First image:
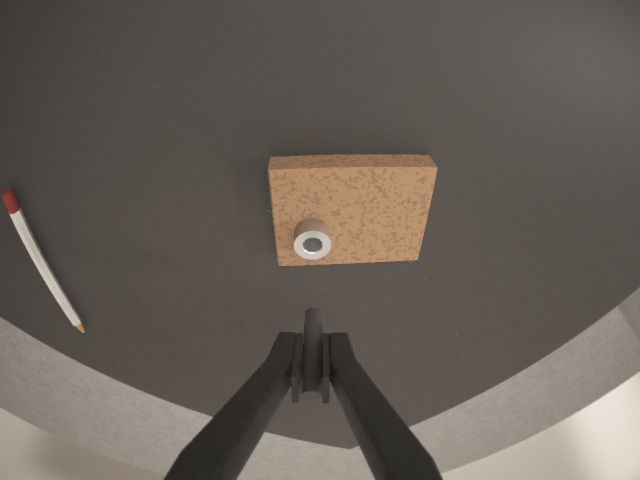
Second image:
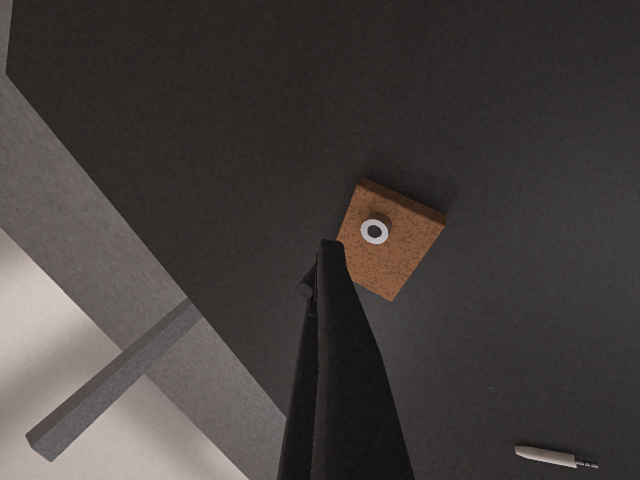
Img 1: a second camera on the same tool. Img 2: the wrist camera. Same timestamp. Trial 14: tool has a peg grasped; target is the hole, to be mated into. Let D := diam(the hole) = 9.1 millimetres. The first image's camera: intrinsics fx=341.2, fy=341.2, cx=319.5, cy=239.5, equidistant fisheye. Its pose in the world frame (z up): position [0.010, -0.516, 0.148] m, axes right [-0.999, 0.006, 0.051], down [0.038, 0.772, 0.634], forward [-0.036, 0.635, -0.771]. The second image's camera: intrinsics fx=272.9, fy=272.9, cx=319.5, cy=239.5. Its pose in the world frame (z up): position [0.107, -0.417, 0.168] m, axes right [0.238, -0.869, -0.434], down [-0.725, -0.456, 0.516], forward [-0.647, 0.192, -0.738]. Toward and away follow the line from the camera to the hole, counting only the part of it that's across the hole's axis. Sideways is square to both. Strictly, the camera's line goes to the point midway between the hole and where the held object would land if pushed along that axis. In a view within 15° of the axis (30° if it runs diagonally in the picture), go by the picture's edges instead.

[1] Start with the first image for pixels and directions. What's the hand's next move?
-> Tilt the peg's tail end 4° to the right, pivoting on its tip. Shift the peg 0.9 mm to the right and 13.2 mm nearer to the camera. Then push it straight in.
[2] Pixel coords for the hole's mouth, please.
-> (312, 245)
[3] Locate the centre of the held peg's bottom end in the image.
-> (314, 313)
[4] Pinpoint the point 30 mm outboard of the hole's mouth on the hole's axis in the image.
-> (315, 293)
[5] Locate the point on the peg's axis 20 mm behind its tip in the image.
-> (313, 352)
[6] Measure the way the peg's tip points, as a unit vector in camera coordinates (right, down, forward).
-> [0.01, -0.64, 0.77]
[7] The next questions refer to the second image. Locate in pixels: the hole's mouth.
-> (374, 231)
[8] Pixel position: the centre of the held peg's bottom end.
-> (337, 246)
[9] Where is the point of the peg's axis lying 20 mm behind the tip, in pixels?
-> (322, 266)
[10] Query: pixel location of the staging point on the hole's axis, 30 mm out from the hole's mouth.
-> (358, 259)
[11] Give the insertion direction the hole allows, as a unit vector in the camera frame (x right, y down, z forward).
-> [0.43, -0.52, 0.74]
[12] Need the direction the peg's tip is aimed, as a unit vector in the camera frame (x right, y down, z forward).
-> [0.42, -0.47, 0.78]
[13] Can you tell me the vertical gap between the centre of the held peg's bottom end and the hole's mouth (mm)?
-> 29.7
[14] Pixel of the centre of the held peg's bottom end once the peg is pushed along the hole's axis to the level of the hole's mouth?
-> (355, 221)
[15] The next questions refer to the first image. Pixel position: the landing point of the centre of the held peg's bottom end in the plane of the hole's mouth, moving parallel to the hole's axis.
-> (311, 266)
